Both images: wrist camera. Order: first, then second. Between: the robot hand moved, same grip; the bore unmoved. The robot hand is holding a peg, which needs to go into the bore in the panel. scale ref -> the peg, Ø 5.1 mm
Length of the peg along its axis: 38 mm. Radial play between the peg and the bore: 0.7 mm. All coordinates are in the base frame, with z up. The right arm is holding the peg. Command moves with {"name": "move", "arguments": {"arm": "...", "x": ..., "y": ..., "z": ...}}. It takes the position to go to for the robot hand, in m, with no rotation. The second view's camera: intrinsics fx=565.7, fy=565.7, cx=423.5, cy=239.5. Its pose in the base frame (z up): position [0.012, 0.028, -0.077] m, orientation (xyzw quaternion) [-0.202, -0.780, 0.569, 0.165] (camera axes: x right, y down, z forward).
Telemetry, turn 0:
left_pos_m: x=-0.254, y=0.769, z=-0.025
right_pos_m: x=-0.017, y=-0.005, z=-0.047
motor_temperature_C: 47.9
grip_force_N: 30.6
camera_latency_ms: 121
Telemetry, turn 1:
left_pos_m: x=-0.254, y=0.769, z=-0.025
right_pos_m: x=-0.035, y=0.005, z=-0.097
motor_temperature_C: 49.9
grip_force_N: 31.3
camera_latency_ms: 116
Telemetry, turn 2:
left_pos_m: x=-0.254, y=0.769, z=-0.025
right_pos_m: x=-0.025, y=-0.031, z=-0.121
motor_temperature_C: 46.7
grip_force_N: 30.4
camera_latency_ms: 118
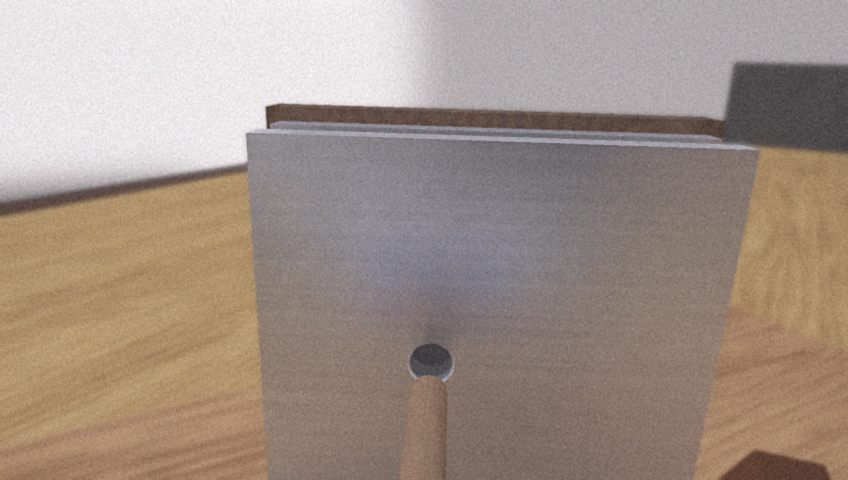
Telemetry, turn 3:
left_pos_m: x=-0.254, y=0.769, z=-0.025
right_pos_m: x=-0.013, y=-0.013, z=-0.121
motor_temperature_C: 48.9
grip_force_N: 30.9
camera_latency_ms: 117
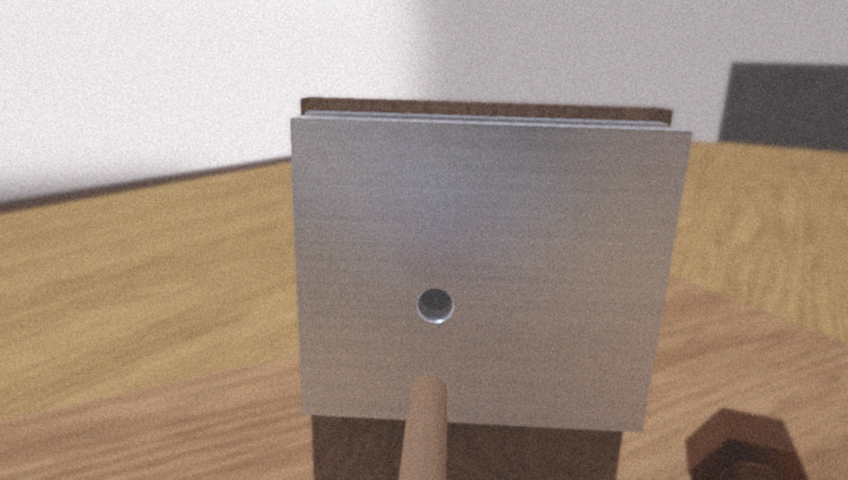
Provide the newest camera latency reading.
117 ms
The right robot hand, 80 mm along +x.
{"name": "move", "arguments": {"arm": "right", "x": 0.067, "y": -0.013, "z": -0.121}}
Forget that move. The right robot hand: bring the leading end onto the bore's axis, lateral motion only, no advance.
{"name": "move", "arguments": {"arm": "right", "x": -0.013, "y": -0.013, "z": -0.121}}
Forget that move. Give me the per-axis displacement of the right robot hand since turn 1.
x=0.022, y=-0.018, z=-0.024
